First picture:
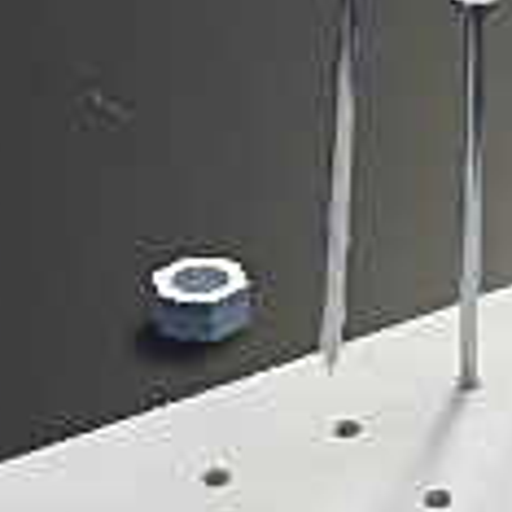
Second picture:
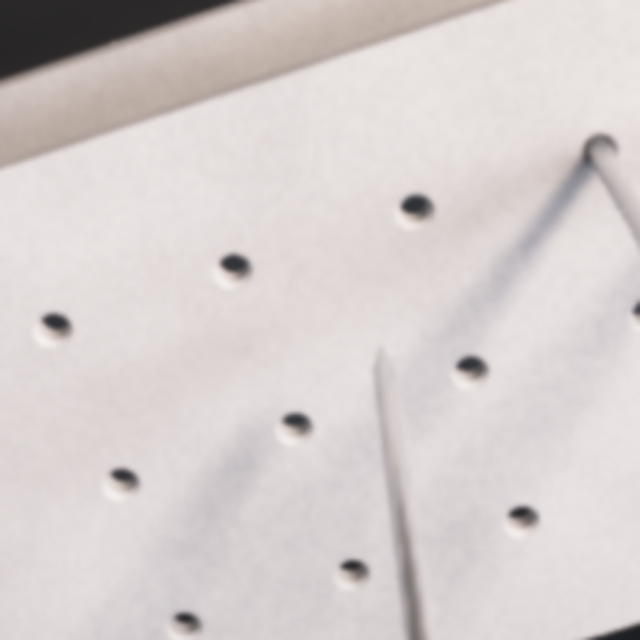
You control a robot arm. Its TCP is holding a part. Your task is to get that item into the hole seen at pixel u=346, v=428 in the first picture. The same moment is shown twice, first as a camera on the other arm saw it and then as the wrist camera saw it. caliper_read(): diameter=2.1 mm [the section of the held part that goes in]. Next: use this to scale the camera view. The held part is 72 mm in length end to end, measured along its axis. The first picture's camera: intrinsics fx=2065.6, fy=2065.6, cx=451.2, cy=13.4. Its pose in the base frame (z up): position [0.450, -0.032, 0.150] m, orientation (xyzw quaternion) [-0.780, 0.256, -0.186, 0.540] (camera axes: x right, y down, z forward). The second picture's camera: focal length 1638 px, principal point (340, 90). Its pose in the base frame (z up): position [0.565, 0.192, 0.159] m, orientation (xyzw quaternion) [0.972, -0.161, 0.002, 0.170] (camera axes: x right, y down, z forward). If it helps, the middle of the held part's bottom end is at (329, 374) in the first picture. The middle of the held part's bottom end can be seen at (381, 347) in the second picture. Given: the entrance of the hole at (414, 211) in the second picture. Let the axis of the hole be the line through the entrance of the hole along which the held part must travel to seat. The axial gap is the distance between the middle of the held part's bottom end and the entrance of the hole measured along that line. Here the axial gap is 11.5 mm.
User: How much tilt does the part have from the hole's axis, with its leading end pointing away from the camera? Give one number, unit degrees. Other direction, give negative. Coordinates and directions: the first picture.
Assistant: 9.3

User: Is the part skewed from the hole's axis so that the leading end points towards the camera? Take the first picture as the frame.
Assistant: No
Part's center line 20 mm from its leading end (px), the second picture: (404, 520)

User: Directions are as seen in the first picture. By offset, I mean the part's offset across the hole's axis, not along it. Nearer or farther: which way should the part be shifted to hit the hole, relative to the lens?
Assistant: Farther

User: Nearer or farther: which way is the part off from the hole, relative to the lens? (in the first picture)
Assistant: Nearer

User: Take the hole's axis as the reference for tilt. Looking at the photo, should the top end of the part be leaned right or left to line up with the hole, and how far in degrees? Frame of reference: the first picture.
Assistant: Left, 2.7°

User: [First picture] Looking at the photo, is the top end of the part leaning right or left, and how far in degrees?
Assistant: Right, 2.7°
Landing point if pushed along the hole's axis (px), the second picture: (370, 285)
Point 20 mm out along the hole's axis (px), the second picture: (441, 316)
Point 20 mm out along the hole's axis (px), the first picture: (345, 266)
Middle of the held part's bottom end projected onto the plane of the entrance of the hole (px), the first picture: (330, 468)
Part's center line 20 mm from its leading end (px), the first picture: (338, 218)
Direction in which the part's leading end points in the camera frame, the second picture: [-0.06, -0.48, 0.87]
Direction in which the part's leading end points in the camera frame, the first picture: [-0.07, 0.87, 0.49]
